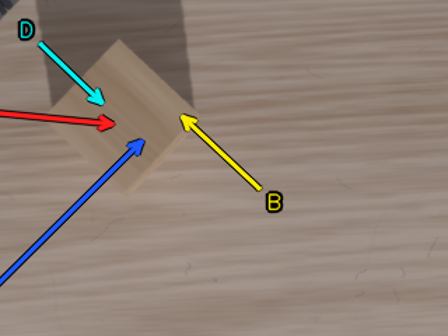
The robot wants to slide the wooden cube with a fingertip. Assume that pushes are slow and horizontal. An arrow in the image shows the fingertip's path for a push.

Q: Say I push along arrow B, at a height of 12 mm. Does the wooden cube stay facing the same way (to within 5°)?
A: No.
